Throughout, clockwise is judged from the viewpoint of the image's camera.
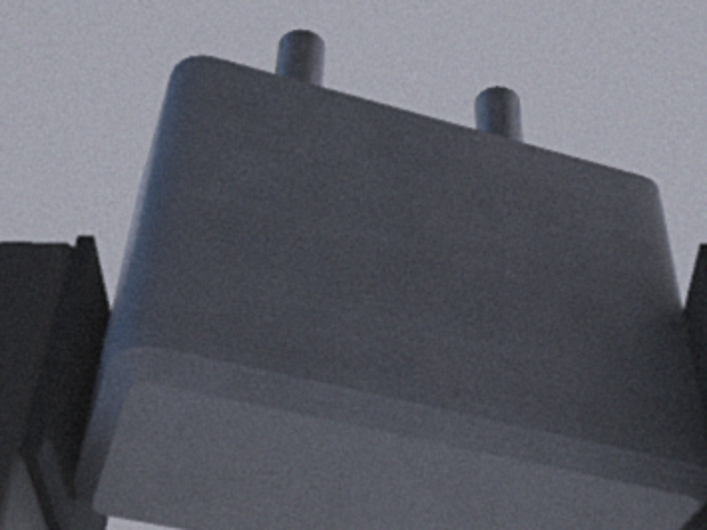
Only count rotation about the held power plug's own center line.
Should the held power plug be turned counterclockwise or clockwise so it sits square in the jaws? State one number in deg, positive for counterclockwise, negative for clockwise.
18.5
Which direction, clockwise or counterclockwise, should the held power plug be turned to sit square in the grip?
Counterclockwise
